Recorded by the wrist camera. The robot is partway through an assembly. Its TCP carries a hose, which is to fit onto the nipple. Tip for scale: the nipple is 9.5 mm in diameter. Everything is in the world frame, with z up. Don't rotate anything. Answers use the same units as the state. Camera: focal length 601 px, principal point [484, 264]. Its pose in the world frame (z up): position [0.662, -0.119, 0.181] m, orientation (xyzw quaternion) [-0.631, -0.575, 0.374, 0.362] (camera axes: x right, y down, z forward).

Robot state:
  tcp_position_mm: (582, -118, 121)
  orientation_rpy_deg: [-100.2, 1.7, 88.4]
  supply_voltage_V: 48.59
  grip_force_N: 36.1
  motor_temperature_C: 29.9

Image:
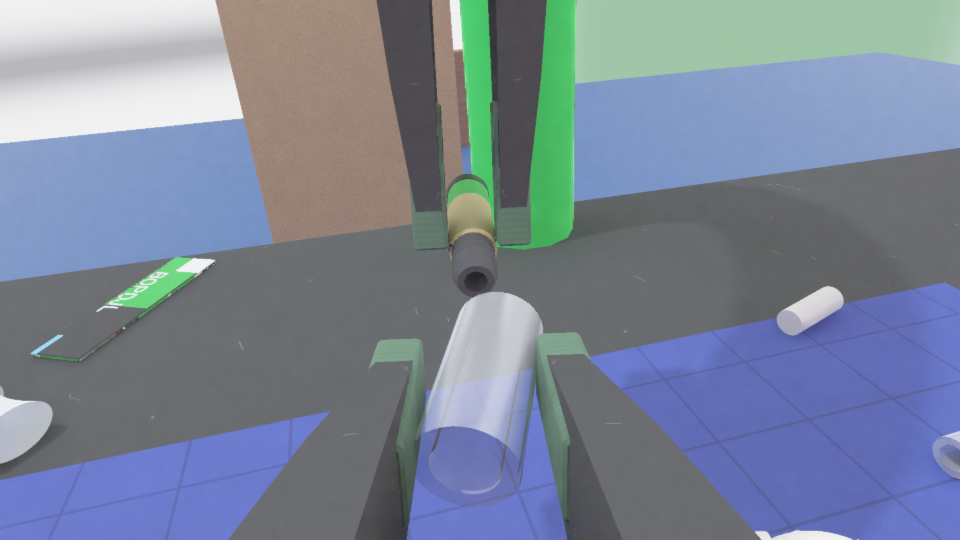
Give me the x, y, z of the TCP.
(582, -118, 121)
